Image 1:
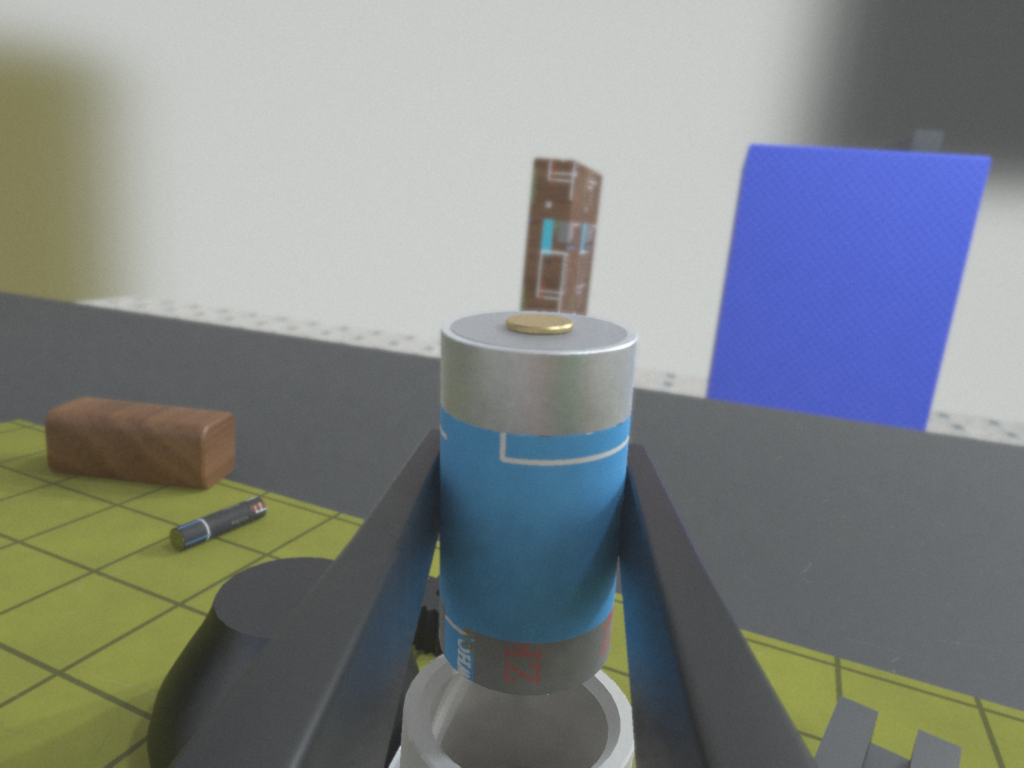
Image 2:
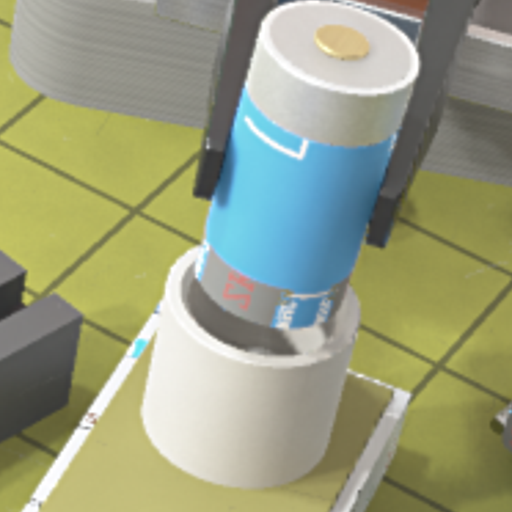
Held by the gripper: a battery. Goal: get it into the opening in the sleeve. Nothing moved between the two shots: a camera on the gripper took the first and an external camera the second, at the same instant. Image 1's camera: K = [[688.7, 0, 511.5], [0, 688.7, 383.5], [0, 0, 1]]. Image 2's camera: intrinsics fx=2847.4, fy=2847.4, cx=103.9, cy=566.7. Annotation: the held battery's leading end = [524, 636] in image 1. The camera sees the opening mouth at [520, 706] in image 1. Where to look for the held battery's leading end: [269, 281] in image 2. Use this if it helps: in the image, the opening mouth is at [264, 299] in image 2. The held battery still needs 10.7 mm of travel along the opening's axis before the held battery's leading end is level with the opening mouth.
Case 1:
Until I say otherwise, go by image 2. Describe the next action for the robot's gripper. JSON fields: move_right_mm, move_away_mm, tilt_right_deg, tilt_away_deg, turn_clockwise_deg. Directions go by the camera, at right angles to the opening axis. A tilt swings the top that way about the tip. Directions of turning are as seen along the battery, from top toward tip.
{"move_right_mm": -0.2, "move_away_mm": 6.7, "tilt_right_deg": -3, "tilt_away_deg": -3, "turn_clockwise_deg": 0}
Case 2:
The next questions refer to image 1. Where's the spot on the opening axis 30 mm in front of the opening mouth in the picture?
[535, 562]
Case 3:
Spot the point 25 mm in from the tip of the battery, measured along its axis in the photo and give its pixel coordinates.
[530, 520]
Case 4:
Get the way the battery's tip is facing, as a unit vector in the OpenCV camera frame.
[-0.03, 0.96, 0.29]
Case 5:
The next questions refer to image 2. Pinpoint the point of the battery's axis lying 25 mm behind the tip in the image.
[297, 188]
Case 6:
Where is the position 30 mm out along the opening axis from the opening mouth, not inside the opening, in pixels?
[288, 192]
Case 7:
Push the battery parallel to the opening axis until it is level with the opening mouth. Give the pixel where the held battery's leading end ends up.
[260, 318]
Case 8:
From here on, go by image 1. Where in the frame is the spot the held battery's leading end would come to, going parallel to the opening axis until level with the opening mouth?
[519, 683]
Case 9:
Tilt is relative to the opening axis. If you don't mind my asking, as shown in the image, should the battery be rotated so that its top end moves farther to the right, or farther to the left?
Its top end should move 3° farther to the right.
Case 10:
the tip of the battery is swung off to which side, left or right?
right
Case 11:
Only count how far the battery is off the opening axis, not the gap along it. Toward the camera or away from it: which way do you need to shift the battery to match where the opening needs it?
Toward
